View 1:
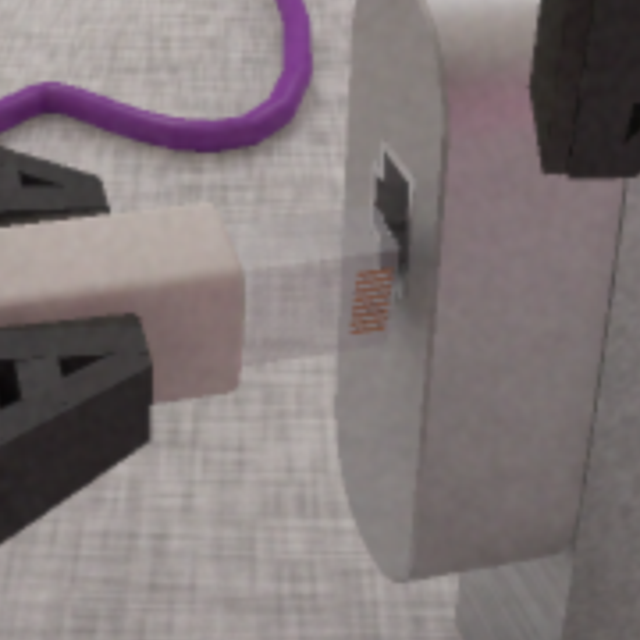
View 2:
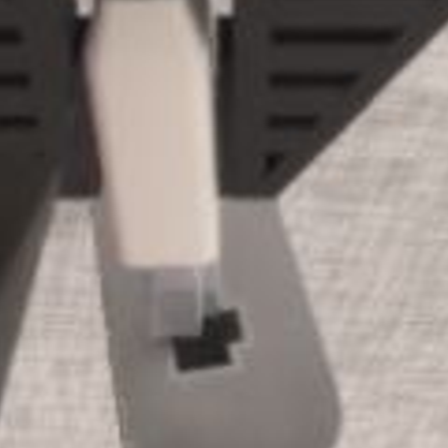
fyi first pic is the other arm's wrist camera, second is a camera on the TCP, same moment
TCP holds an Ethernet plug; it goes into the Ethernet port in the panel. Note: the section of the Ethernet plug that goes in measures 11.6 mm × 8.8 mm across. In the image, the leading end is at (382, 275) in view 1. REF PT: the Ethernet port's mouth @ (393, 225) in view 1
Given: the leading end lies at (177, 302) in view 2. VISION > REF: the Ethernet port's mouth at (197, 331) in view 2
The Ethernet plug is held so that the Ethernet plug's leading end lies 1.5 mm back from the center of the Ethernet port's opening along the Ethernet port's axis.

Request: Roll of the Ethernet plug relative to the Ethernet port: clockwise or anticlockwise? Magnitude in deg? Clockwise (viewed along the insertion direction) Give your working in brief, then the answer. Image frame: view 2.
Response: Across its leading end, its midline runs from (143, 303) to (210, 301)
Matched to the Ethernet port, that would run from (144, 308) to (210, 296)
So it's rolled about 11° clockwise
Answer: clockwise, 11°

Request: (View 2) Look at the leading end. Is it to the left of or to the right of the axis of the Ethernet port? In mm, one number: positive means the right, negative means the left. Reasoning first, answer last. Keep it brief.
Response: Leading end at (177, 302), Ethernet port at (197, 331)
Gap along the axis ≈ 1.5 mm
Pushed straight in, it lands at (177, 309)
Its miss has a component of 18.7 px to the left
Scale that way ≈ 7.65 px/mm
Offset = 18.7 / 7.65 = 2.4 mm
Answer: -2.4

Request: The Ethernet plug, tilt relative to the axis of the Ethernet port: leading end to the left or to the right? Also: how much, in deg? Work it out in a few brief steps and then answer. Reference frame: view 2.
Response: Leading end at (177, 302)
30 mm back along its center line: (159, 127)
If it were straight, that would be at (168, 128)
The difference has a component of 8.8 px to the left
At about 9.09 px/mm, that's 8.8 / 9.09 = 1.0 mm
Its back end leans asin(1.0 / 30) = 2° that way, so its leading end points to the right
Answer: right, 2°

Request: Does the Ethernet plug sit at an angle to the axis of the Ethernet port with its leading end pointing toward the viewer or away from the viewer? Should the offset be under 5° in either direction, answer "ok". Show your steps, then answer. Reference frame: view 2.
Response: If it were straight, the Ethernet plug would be seen about 39° from end-on
It's seen about 40° from end-on
Its back end leans 40 - 39 = 1° away from the viewer, so its leading end points toward the viewer
Answer: ok

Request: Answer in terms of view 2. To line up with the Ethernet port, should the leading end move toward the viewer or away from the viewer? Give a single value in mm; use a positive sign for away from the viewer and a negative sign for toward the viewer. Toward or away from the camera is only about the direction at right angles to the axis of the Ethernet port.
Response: -3.7

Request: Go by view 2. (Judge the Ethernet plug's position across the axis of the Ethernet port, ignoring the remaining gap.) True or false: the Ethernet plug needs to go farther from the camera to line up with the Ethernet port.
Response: False
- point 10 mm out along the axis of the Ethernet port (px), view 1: (290, 237)
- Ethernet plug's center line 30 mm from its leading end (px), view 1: (63, 319)
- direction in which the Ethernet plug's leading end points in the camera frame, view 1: [0.96, -0.11, 0.27]
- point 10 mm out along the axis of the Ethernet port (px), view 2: (195, 280)
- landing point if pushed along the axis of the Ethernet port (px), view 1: (398, 273)

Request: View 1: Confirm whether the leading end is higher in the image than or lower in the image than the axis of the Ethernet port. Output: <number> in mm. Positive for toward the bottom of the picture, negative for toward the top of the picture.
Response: +4.5

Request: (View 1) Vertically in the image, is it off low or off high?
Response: Low

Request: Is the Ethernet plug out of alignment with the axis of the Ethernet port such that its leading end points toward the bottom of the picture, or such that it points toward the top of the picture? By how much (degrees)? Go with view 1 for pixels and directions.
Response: up, 1°
